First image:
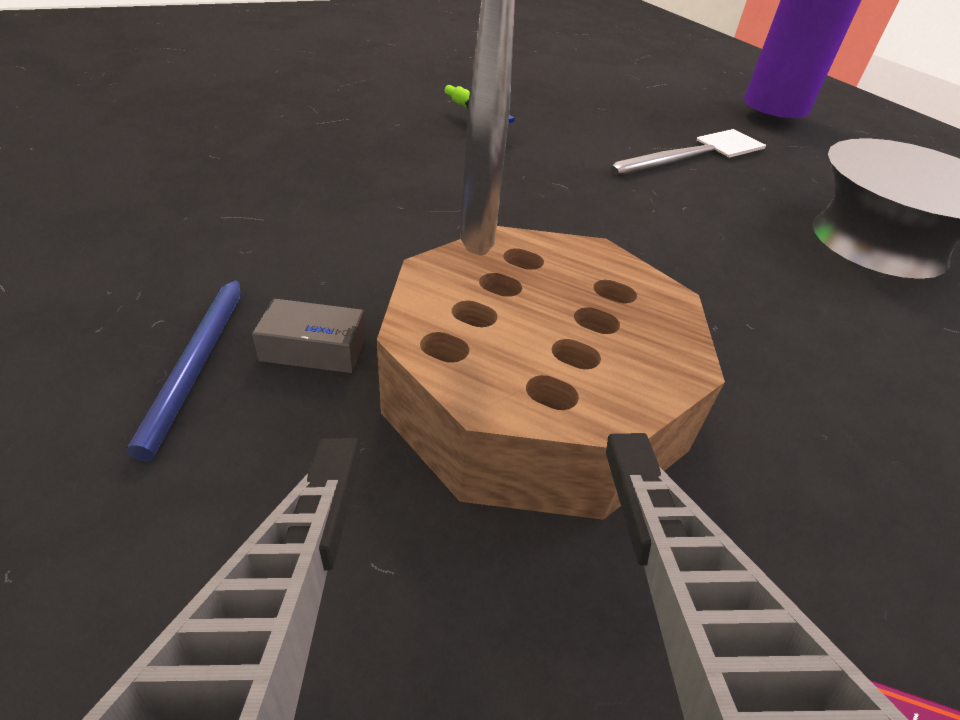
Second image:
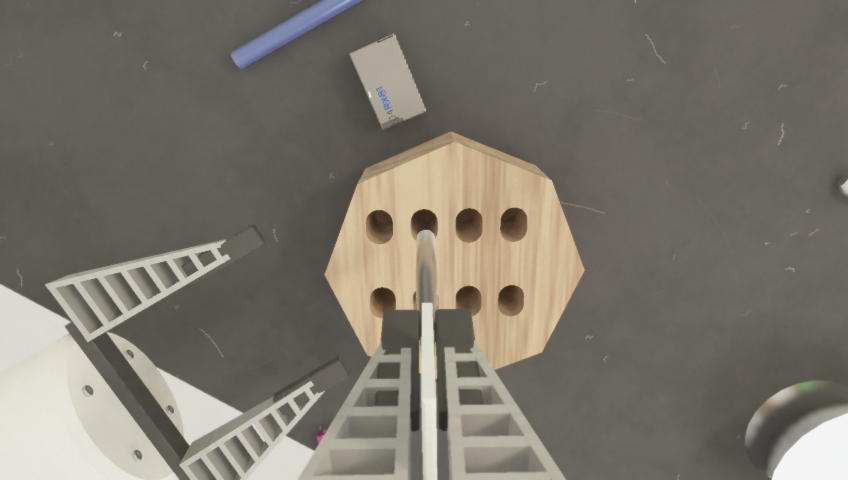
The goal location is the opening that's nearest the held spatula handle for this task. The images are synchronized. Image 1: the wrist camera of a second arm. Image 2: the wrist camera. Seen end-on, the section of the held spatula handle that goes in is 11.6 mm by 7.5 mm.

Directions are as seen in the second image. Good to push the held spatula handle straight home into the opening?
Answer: Yes. It's lined up and straight, so slide it straight in.
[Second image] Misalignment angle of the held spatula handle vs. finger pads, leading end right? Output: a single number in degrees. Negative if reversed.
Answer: 0
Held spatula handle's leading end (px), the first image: [476, 250]
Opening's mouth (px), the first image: [474, 313]
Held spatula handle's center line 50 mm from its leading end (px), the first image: [490, 87]
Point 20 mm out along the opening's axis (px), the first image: [478, 265]
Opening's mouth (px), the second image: [424, 226]
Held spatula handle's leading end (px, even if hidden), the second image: [425, 240]
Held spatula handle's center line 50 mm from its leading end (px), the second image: [426, 289]
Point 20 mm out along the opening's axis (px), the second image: [424, 240]
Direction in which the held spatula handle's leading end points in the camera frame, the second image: [0.00, -0.32, 0.95]
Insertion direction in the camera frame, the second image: [0.00, -0.32, 0.95]
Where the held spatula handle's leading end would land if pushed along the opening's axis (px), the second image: [425, 223]
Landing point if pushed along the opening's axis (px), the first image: [471, 311]
